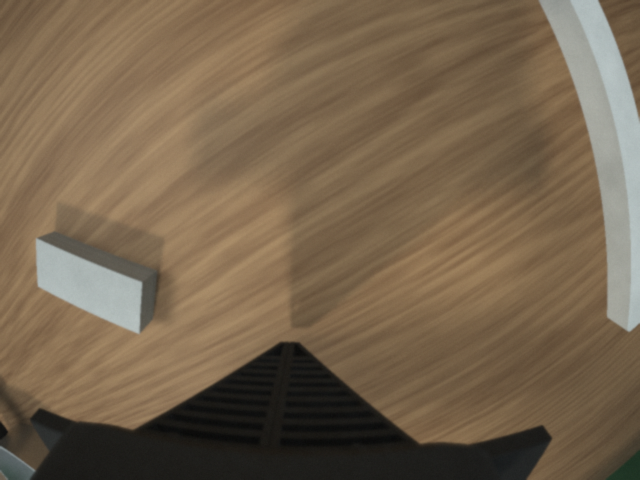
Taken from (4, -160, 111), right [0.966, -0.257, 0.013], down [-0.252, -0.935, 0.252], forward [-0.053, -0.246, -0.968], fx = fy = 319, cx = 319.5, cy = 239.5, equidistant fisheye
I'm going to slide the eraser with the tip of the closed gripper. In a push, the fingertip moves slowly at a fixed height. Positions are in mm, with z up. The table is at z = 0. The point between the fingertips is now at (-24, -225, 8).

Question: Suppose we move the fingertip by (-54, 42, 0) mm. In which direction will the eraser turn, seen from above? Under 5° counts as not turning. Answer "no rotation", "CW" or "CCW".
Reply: CCW

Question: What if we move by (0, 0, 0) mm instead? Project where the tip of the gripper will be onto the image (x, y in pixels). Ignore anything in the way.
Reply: (289, 347)
